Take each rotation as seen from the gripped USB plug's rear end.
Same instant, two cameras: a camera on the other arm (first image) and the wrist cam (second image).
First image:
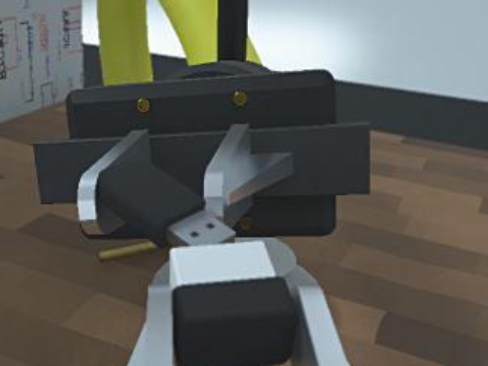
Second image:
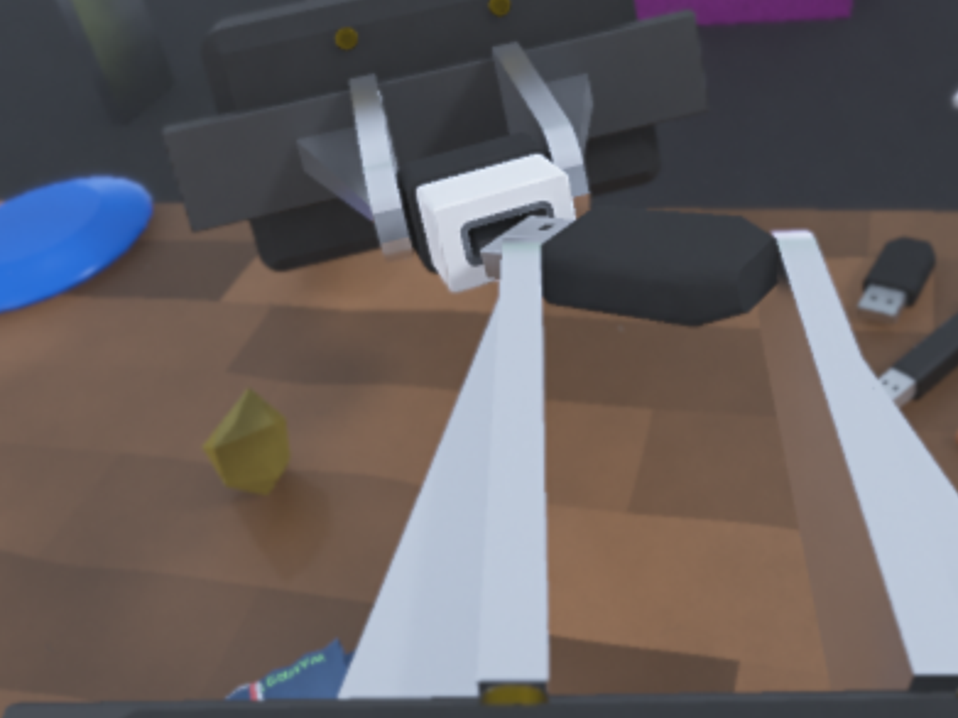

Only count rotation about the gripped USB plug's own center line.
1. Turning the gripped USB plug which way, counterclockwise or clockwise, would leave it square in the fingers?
clockwise
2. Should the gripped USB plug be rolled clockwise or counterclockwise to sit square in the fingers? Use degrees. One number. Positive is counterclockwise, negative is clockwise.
-18
